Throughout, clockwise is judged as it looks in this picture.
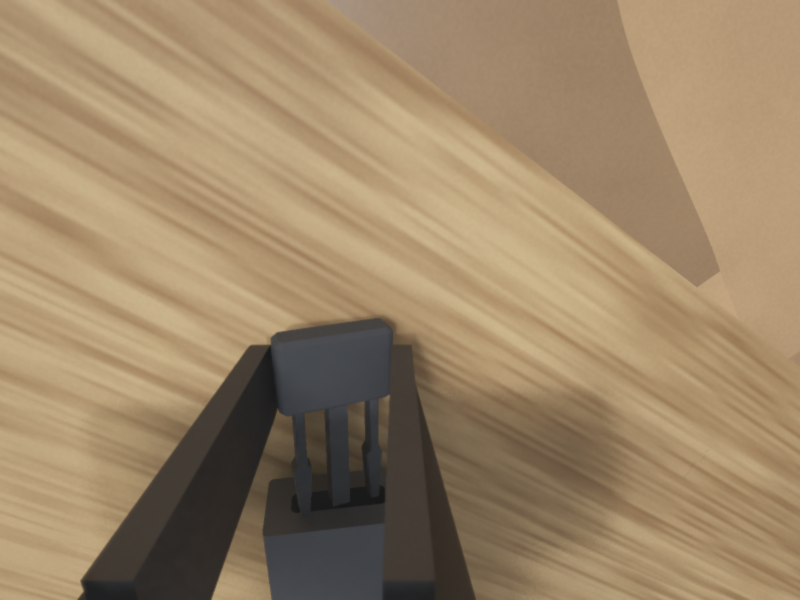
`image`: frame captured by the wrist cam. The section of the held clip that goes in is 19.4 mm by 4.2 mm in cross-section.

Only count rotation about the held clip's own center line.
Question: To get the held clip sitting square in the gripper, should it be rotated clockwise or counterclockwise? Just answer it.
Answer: clockwise
